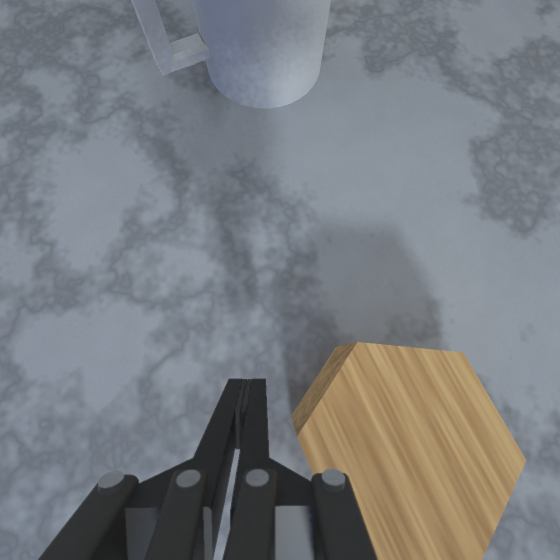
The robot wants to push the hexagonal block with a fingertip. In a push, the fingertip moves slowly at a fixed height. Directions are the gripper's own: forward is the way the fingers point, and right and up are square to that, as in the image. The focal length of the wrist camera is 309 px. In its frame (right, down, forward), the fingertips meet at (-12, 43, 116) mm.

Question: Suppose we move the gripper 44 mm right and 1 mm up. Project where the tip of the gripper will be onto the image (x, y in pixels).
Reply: (363, 392)

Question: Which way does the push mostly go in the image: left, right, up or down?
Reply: right

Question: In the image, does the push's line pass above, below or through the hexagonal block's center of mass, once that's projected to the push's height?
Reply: Above it

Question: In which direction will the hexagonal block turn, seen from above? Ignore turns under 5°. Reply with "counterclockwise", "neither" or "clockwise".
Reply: clockwise

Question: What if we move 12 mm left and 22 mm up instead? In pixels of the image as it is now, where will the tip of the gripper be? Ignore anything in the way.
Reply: (214, 336)

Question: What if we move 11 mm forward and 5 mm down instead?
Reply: (249, 393)
